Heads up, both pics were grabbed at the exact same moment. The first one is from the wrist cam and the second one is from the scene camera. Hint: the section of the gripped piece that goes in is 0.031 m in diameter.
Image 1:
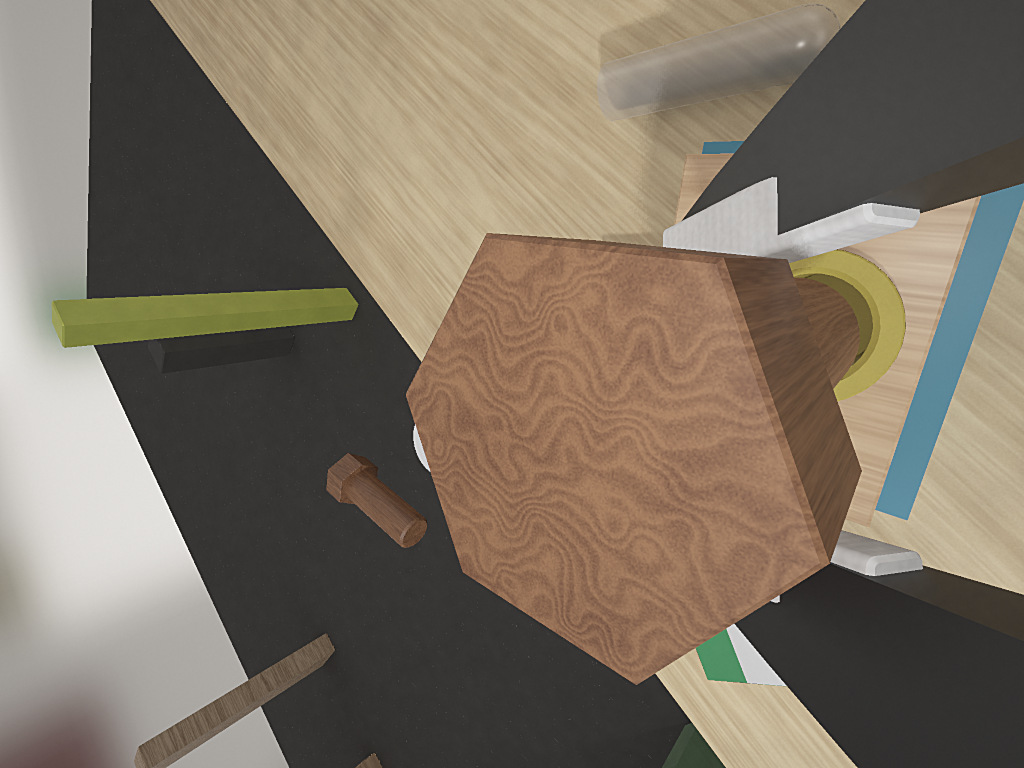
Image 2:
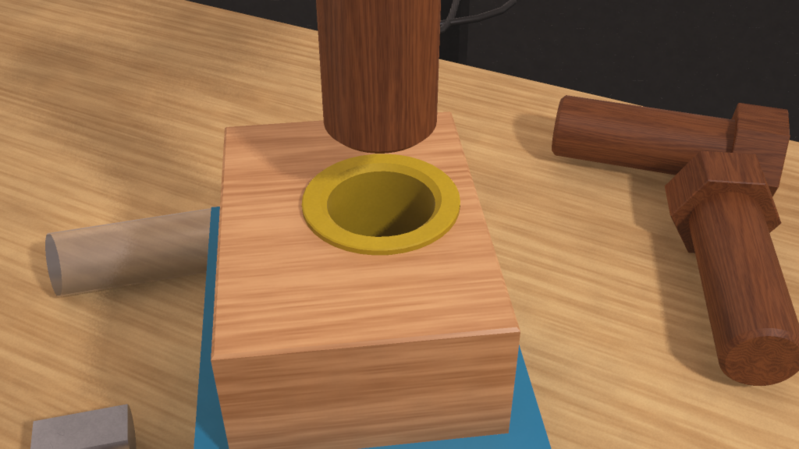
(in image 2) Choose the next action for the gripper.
It's lined up and straight, so guide it straight in.
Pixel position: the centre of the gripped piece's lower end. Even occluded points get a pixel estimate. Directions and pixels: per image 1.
[788, 338]
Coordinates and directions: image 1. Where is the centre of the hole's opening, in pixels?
[806, 328]
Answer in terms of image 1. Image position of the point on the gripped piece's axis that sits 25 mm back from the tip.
[764, 350]
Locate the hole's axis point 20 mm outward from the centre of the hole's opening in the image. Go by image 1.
[791, 335]
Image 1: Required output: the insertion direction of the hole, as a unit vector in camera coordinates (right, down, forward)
[0.63, -0.18, 0.75]
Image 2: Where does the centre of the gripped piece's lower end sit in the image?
[380, 125]
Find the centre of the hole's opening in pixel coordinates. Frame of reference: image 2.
[381, 197]
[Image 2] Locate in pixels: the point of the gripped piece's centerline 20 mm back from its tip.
[379, 60]
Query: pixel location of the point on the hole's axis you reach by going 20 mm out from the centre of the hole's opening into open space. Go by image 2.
[379, 140]
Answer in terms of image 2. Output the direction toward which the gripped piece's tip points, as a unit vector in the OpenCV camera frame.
[0.00, 0.78, 0.63]
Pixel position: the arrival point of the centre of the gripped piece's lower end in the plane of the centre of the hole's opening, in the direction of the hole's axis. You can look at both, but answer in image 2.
[381, 197]
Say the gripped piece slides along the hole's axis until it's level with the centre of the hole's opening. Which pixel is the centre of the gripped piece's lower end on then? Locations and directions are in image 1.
[807, 328]
